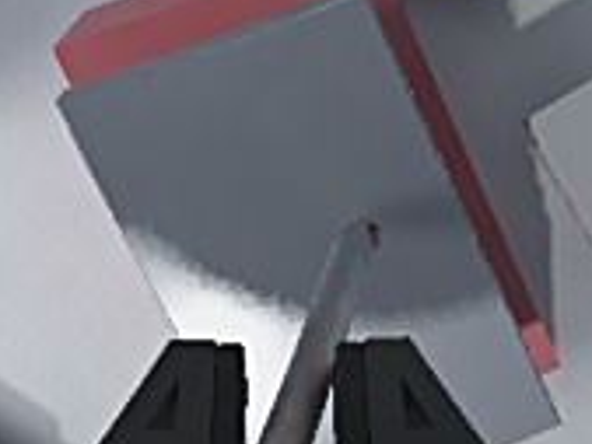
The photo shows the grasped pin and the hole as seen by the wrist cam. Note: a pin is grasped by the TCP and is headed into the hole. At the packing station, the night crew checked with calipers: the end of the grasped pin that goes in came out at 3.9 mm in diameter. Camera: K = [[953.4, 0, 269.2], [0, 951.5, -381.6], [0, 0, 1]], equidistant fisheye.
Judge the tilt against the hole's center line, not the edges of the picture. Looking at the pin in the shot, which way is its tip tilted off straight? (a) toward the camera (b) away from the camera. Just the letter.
a
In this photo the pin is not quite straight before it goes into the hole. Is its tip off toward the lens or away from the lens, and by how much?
Toward the lens, 4°
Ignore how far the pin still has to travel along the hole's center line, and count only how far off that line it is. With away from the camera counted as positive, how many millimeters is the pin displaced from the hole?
-2.5 mm
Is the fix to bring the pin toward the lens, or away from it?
Away from the lens, 2.5 mm.
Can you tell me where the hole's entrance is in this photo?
(362, 238)
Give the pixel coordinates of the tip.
(362, 218)
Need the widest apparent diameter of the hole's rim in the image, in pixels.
42 px
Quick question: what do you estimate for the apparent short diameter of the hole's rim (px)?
34 px
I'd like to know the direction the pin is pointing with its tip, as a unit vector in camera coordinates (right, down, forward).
[0.25, 0.05, 0.97]
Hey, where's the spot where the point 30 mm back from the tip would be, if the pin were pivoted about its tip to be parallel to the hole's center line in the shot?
(391, 382)
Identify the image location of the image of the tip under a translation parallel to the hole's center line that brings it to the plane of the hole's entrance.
(362, 217)
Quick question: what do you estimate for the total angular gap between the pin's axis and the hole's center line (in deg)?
15°
